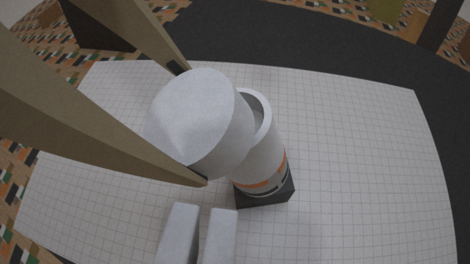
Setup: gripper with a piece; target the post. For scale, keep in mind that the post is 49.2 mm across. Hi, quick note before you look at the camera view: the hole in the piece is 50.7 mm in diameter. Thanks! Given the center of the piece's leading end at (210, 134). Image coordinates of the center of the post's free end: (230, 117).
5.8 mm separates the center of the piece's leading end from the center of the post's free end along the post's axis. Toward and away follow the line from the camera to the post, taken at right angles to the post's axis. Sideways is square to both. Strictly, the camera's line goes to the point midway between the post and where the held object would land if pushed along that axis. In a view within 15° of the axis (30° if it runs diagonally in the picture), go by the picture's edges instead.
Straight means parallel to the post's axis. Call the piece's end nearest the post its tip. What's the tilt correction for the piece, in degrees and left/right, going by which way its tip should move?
9° left
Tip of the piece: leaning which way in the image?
Right
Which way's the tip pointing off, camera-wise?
Away from the camera.
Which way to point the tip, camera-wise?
Toward the camera.
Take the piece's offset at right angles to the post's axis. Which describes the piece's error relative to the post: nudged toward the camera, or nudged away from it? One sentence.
It's nudged toward the camera.
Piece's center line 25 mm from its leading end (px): (184, 114)
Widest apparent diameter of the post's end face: 78 px
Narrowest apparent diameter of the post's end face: 61 px
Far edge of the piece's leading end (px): (192, 105)
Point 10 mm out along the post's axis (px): (225, 108)
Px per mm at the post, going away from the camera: 1.3
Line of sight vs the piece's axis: 39°
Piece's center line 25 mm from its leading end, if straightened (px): (190, 108)
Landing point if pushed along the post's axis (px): (213, 138)
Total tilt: 10°
